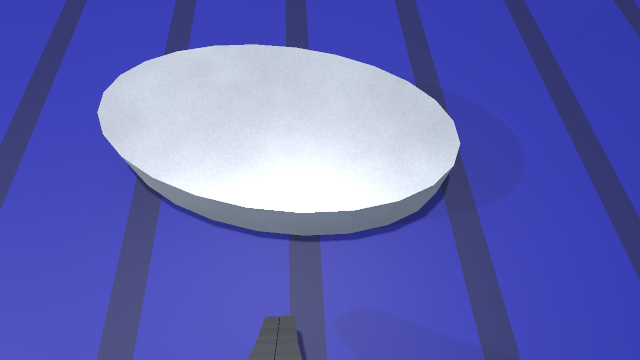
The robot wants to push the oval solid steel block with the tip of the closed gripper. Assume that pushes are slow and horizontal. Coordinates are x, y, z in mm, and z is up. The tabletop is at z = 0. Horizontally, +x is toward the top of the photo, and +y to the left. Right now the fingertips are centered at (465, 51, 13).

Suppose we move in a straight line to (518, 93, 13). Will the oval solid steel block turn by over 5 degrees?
Yes
